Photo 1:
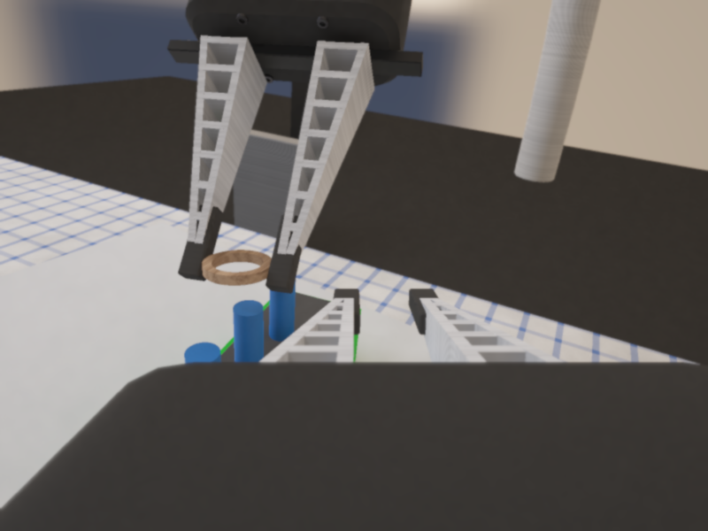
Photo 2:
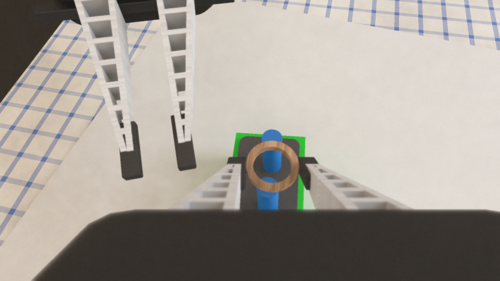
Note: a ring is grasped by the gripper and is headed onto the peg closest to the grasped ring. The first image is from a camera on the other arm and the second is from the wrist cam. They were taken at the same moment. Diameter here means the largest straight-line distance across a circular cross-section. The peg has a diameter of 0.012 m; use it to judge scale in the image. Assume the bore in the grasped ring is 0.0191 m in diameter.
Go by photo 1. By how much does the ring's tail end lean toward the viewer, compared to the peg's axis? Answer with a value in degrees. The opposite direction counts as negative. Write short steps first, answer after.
Lower end at x=238, y=271
10 mm back along its center line: x=237, y=247
If it were straight, that would be at x=237, y=248
The difference has a component of 1.2 px away from the viewer
At about 1.19 px/mm, that's 1.2 / 1.19 = 1.0 mm
Its tail end leans asin(1.0 / 10) = 6° that way, so its lower end points toward the viewer
So: -6

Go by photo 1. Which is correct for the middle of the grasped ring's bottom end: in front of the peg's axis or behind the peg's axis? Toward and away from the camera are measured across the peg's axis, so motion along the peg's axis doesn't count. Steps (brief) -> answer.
Photo 1: lower end at x=238, y=271, peg at x=248, y=307
Photo 2: lower end at x=272, y=167, peg at x=267, y=187
Let g be the gap along the axis, d the offset away from photo 1's camera, and s the offset to the right in photo 1
s ≈ -3.4 mm
In photo 1 it looks 13.7 mm out along the axis: 0.84 g + 0.55 d + 0.01 s = 13.7
In photo 2 it looks 9.6 mm out along the axis: 0.41 g - 0.83 d - 0.38 s = 9.6
Solving: g = 17.3 mm, d = -1.5 mm
So: In front

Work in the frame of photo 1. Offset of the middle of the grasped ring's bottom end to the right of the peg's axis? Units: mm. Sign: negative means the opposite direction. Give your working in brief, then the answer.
Lower end at x=238, y=271, peg at x=248, y=307
Gap along the axis ≈ 17.4 mm
Pushed straight on, it lands at x=239, y=310
Its miss has a component of 8.8 px to the left
Scale that way ≈ 2.58 px/mm
Offset = 8.8 / 2.58 = 3.4 mm
So: -3.4
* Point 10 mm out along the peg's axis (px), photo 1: x=247, y=286
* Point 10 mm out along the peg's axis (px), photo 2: x=267, y=179
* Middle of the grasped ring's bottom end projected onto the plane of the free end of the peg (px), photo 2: x=272, y=182

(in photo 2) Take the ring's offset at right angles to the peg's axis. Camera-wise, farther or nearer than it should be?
Farther

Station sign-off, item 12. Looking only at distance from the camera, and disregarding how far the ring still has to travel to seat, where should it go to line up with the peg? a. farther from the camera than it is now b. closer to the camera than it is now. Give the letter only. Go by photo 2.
b

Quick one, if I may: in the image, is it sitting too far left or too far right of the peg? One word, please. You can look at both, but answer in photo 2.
right
